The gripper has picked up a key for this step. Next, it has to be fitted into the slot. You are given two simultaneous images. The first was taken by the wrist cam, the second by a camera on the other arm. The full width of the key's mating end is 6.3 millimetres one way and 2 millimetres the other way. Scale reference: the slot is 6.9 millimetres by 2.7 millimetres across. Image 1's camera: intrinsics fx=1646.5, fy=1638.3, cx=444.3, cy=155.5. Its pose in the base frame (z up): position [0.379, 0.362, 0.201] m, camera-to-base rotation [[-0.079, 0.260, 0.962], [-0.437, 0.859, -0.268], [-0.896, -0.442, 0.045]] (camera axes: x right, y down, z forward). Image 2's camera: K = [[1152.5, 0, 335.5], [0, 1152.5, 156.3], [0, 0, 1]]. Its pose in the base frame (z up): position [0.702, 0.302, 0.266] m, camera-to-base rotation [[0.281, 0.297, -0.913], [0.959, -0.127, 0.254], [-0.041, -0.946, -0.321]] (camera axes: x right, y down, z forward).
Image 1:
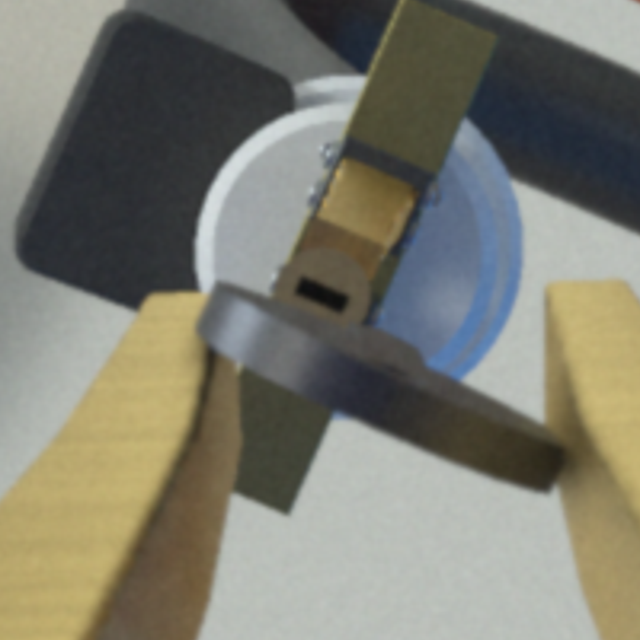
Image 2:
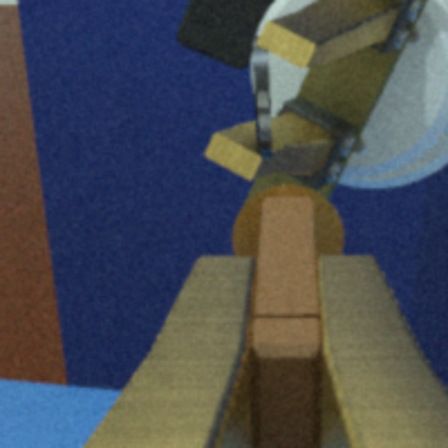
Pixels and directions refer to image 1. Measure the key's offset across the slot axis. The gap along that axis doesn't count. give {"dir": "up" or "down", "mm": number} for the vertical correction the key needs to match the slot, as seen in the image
{"dir": "down", "mm": 0.9}
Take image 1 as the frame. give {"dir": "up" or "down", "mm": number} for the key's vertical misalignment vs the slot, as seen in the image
{"dir": "up", "mm": 0.9}
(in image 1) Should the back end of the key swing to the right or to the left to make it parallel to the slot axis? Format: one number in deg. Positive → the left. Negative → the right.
1
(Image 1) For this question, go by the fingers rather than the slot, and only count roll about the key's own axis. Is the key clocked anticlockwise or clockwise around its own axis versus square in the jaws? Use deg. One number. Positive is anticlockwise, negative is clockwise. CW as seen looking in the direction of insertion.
-27
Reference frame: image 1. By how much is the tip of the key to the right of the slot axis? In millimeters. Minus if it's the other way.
8.0
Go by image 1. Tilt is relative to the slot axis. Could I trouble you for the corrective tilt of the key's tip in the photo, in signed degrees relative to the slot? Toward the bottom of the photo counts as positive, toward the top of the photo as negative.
-2°
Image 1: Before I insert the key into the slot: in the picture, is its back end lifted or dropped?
Lifted
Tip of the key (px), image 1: (378, 341)
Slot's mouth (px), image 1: (322, 295)
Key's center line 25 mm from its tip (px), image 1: (381, 362)
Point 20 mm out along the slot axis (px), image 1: (314, 307)
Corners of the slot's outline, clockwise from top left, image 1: (301, 274), (351, 296), (342, 315), (292, 293)
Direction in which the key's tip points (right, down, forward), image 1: [-0.05, 0.05, 1.00]
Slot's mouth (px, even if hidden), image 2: (288, 238)
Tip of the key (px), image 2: (266, 145)
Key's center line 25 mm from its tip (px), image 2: (263, 112)
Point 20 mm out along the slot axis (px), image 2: (288, 187)
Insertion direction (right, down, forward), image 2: [0.04, 0.26, -0.97]
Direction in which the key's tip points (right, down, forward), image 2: [0.08, 0.26, -0.96]
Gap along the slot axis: 69.0 mm
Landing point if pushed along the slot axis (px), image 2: (252, 298)
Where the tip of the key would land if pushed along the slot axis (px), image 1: (384, 288)
